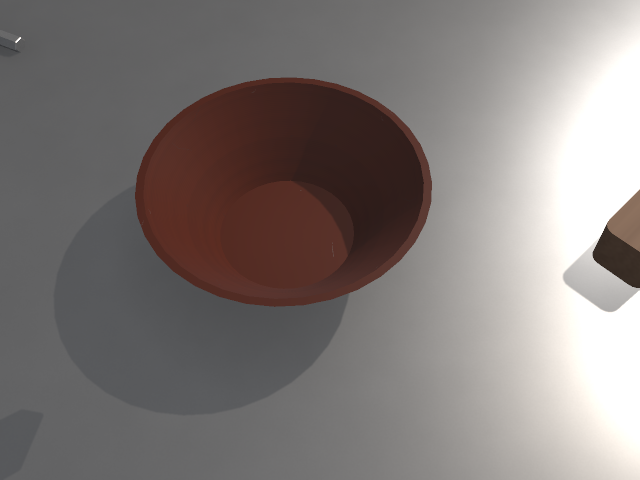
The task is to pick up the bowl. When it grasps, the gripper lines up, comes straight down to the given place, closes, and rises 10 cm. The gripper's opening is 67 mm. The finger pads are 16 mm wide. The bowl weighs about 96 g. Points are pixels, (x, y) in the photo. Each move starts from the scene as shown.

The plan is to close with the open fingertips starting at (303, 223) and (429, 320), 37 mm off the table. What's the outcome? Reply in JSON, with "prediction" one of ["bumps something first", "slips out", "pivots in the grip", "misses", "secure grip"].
{"prediction": "pivots in the grip"}

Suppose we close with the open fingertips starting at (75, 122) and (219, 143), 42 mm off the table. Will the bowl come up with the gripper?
No.
